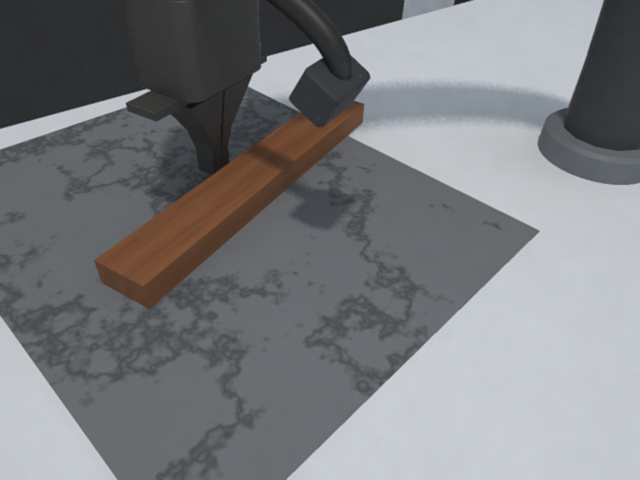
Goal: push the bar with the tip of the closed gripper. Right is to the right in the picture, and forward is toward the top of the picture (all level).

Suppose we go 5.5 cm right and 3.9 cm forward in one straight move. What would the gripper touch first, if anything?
The bar
